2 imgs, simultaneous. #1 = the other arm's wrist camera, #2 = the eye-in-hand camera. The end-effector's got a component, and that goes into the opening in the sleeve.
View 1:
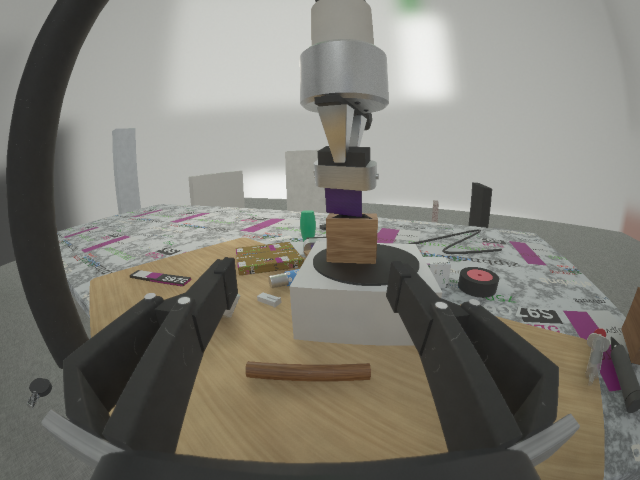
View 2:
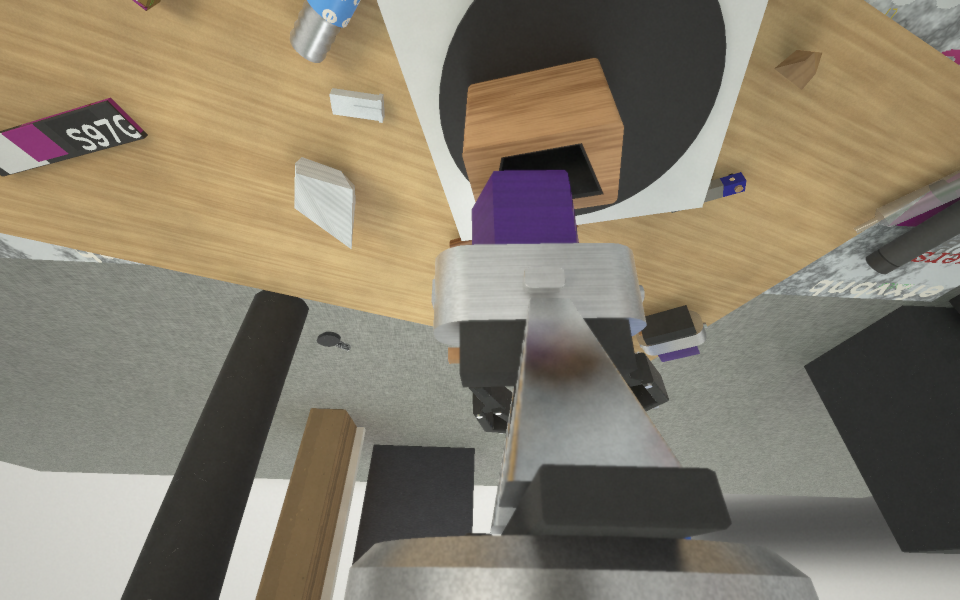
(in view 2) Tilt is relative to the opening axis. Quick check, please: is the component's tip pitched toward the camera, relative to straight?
Yes

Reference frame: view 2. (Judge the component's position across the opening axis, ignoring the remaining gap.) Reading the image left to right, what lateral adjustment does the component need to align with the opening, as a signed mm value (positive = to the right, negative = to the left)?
+6 mm

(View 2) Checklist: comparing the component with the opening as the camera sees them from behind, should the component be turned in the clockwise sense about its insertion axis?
No
